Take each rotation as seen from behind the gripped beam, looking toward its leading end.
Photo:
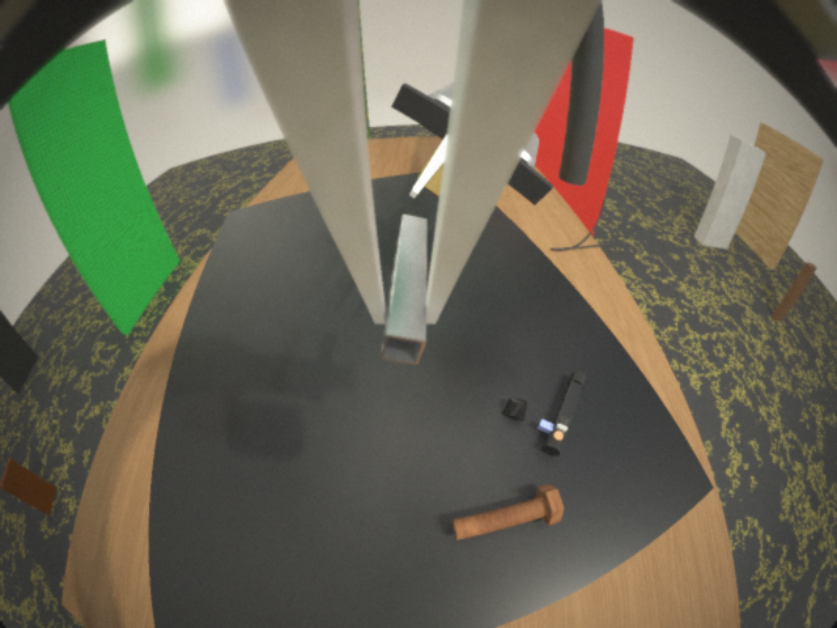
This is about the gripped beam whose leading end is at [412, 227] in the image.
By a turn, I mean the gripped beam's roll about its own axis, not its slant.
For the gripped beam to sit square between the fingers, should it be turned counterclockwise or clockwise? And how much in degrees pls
counterclockwise, 11°
